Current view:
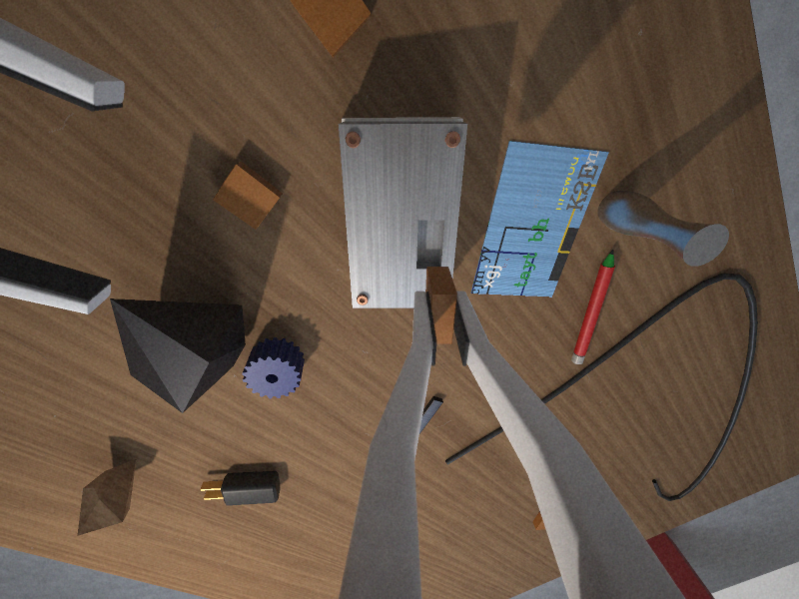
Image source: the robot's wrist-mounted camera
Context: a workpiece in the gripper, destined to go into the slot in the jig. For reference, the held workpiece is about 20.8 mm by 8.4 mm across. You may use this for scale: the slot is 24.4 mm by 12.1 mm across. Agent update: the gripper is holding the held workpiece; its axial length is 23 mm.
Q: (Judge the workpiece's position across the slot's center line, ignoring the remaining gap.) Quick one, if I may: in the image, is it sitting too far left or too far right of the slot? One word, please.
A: left

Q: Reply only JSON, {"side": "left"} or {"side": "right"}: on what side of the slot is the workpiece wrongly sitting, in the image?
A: {"side": "left"}

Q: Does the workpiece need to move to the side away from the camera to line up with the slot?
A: No
